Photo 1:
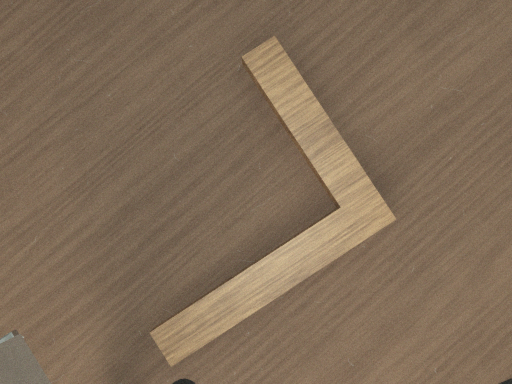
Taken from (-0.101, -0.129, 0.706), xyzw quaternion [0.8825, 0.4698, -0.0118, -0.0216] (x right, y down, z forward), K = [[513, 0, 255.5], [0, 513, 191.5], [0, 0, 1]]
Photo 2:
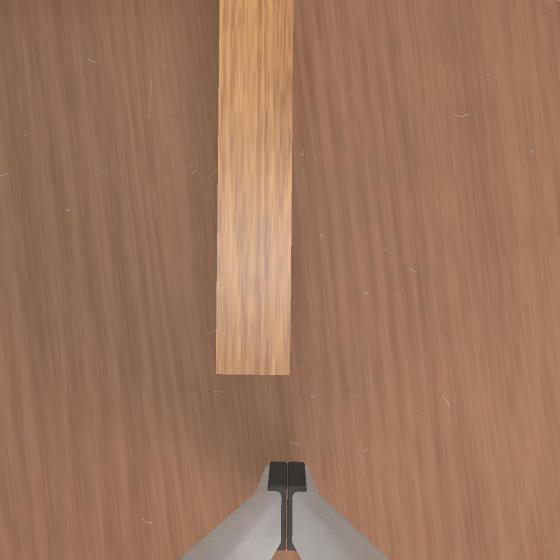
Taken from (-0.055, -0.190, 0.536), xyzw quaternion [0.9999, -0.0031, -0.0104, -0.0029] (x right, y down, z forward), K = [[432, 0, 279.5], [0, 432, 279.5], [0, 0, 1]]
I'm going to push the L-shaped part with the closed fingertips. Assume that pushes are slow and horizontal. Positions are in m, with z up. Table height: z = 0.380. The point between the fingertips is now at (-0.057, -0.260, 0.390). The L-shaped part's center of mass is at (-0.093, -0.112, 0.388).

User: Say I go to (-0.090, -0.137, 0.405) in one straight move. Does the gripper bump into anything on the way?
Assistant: Yes
